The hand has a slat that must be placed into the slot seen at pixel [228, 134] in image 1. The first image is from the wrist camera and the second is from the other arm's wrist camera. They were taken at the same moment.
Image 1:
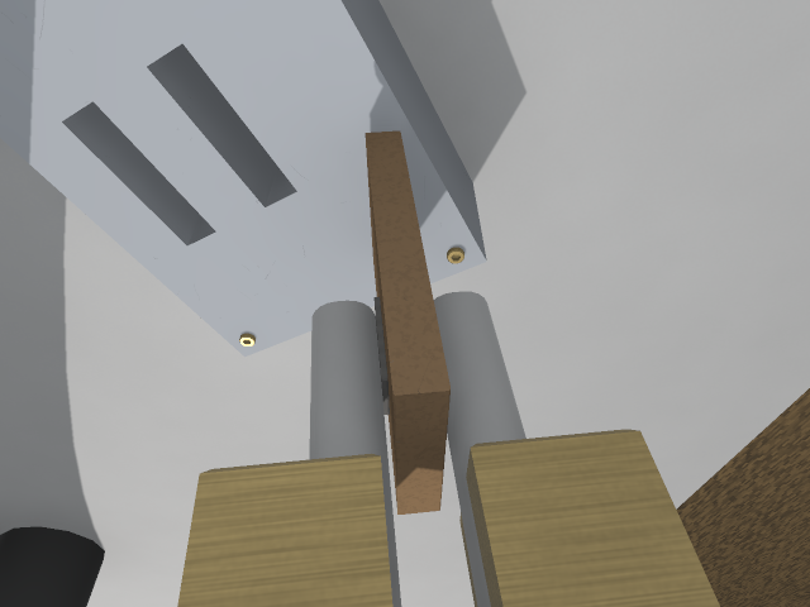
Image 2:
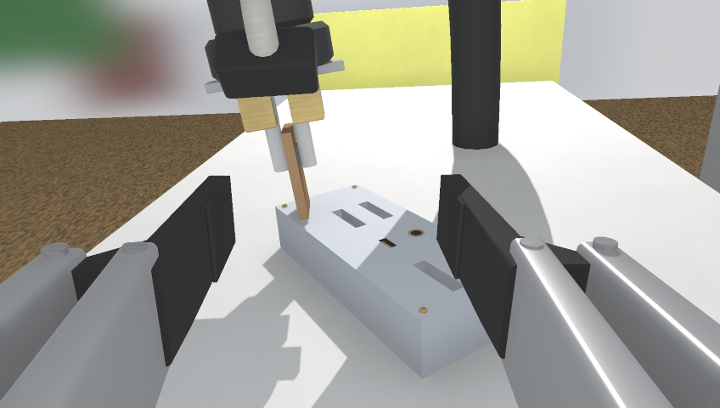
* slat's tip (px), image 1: (385,201)
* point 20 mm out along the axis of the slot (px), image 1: (201,191)
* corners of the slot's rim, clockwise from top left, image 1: (146,66), (182,43), (297,191), (264,207)
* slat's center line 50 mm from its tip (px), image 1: (412,401)
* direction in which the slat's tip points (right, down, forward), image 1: [-0.10, -0.71, 0.70]
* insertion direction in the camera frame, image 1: [-0.01, -0.69, 0.72]
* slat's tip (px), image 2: (305,210)
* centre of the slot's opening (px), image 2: (348,217)
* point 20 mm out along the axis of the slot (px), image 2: (346,190)
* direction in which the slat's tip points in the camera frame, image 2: [0.16, 0.92, 0.36]
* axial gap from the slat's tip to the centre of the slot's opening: 1.9 mm
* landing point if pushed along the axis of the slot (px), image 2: (305,213)
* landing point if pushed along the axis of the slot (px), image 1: (385,196)
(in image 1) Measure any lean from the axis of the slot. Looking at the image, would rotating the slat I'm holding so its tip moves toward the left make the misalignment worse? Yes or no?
Yes
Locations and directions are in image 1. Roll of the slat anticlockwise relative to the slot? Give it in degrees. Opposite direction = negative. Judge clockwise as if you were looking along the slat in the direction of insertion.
-27
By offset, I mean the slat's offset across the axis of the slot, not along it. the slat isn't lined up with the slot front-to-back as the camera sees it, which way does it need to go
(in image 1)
forward, toward the camera
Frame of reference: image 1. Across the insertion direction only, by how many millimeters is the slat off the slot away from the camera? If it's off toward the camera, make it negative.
+4.6 mm
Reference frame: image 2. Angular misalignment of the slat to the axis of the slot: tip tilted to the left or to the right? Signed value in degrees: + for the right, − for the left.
5
